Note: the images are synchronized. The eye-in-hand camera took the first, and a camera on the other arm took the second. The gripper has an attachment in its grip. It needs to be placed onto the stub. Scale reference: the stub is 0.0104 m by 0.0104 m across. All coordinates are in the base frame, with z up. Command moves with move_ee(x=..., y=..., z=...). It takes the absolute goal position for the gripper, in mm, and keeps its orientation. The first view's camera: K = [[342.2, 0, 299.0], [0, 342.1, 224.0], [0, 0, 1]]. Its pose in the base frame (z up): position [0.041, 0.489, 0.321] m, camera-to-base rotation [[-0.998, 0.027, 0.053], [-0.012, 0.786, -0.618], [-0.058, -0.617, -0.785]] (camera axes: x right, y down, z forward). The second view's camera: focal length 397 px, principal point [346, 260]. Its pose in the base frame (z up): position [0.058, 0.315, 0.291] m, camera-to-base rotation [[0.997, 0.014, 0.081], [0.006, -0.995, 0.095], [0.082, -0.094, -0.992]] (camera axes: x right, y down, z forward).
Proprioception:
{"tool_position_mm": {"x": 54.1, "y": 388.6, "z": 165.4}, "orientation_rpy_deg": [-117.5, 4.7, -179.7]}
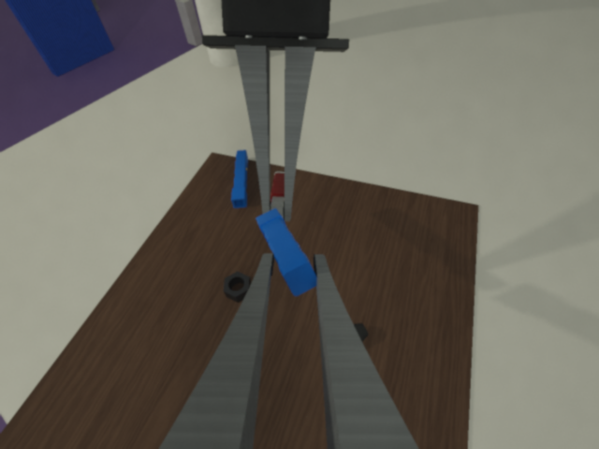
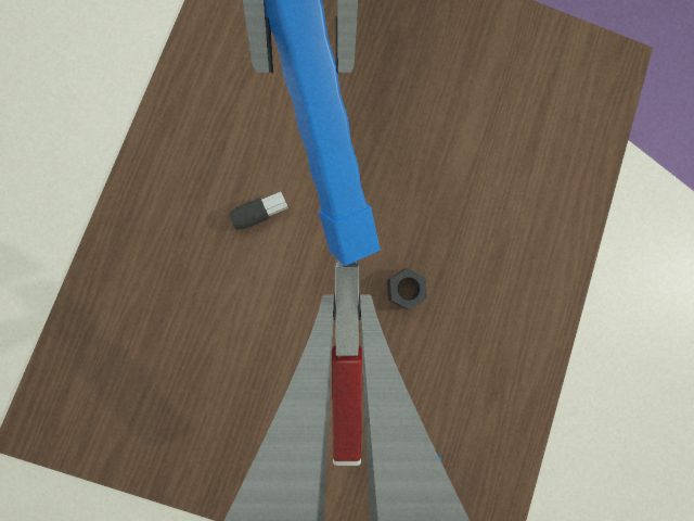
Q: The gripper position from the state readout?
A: {"x": 54.1, "y": 388.6, "z": 165.4}
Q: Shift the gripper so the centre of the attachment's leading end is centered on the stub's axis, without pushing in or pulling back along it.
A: move_ee(x=51.3, y=390.6, z=161.0)
